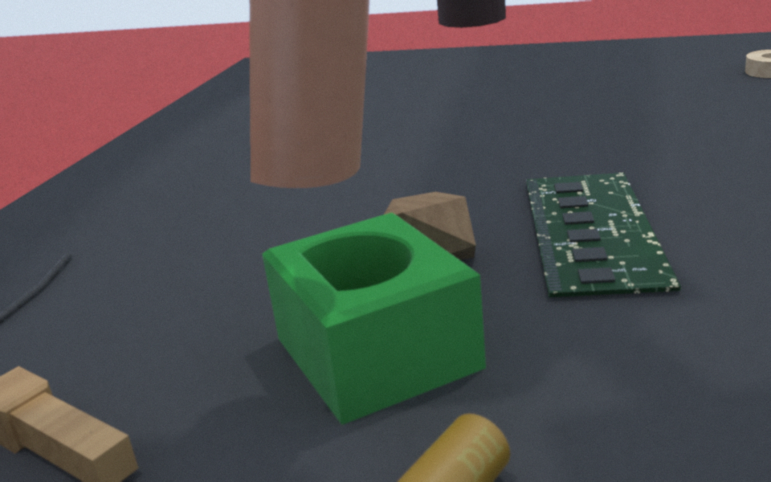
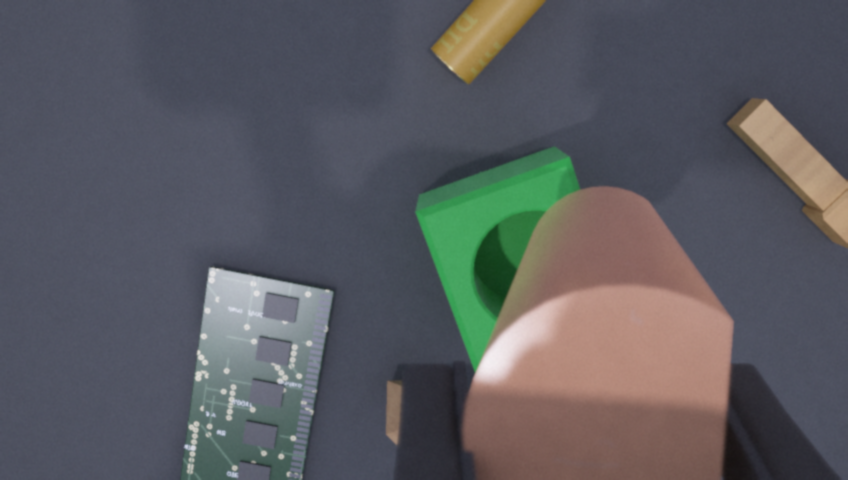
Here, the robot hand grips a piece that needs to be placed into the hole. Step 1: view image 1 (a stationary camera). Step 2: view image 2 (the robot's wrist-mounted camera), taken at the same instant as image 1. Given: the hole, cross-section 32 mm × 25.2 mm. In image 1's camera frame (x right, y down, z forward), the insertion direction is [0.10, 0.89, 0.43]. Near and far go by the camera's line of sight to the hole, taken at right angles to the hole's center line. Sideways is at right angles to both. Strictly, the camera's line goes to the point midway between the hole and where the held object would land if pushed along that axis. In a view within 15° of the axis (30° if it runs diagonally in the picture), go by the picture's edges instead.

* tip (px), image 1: (292, 160)
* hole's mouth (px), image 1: (350, 259)
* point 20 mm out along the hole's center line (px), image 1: (340, 188)
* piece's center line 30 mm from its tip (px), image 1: (294, 29)
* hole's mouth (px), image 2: (535, 271)
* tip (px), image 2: (601, 259)
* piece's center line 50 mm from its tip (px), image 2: (609, 321)
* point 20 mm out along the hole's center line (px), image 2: (544, 293)
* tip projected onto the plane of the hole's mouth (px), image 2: (576, 228)
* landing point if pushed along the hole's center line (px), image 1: (313, 285)
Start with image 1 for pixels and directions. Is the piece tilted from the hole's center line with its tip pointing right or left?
left
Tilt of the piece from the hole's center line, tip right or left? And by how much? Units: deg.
left, 10°
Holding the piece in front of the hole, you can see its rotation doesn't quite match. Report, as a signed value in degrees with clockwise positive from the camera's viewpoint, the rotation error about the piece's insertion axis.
+20 degrees
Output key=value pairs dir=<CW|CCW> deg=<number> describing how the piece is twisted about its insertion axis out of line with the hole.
dir=CW deg=20
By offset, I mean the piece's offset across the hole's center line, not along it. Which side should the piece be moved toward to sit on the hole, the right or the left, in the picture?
right
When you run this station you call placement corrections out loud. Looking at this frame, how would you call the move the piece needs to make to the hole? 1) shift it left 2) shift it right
2
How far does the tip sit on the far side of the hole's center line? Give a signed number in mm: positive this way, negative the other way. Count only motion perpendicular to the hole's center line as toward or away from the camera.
-11
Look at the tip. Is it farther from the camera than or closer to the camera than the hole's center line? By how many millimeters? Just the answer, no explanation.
closer, 11 mm
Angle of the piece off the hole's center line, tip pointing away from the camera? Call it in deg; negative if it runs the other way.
3
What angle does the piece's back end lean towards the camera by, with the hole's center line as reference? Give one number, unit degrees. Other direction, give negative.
3
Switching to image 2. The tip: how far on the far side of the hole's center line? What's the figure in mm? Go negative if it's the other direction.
-4
